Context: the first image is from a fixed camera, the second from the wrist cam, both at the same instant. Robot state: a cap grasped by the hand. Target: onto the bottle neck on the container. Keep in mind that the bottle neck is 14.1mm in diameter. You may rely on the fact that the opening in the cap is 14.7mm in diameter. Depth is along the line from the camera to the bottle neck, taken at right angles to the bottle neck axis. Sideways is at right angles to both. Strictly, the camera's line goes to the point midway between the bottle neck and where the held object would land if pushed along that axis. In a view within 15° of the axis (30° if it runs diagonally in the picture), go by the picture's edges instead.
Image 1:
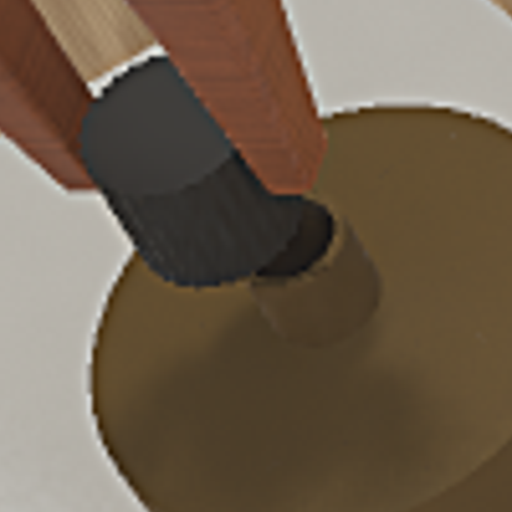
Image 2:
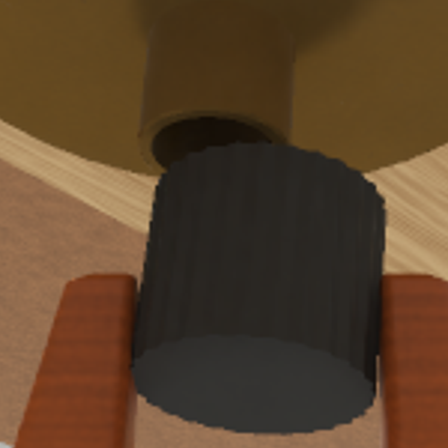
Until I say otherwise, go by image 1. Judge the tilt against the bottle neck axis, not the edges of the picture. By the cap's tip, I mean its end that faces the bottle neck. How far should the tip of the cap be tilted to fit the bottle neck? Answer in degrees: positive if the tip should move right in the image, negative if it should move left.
+2°
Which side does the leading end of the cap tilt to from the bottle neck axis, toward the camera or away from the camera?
away
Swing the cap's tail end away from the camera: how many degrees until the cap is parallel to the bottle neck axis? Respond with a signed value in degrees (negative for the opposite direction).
2
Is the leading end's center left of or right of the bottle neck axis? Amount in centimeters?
left, 0.51 cm
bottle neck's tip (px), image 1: (288, 239)
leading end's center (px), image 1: (220, 215)
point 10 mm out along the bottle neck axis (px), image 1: (255, 187)
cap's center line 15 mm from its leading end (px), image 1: (173, 136)
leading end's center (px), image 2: (270, 206)
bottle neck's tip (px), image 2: (213, 152)
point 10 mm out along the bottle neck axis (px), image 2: (206, 247)
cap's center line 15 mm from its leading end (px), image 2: (254, 360)
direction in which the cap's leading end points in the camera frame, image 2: [0.08, -0.88, 0.47]
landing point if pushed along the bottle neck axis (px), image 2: (273, 144)
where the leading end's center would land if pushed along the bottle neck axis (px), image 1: (242, 248)
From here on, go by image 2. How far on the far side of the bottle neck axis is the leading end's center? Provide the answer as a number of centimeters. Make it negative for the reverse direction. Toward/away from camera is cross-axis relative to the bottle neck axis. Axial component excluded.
-0.20
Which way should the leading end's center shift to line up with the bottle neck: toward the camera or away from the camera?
away
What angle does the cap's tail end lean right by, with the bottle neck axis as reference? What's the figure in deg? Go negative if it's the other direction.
-3
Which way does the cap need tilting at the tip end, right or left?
Left
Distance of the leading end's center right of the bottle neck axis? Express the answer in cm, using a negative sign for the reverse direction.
0.54
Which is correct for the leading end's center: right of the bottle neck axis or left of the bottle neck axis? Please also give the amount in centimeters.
right, 0.54 cm
